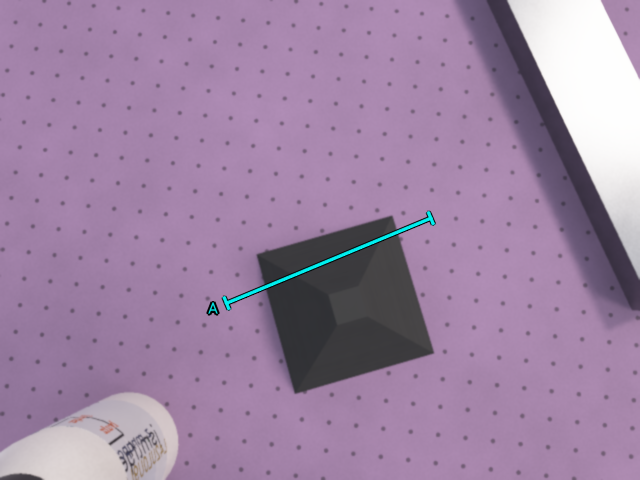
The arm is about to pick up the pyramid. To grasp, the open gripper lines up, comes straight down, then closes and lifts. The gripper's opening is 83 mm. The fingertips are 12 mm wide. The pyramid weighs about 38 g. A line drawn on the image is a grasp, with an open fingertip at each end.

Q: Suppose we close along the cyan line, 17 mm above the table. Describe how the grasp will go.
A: It slips out of the fingers as they lift.

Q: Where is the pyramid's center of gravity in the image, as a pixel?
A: [345, 303]
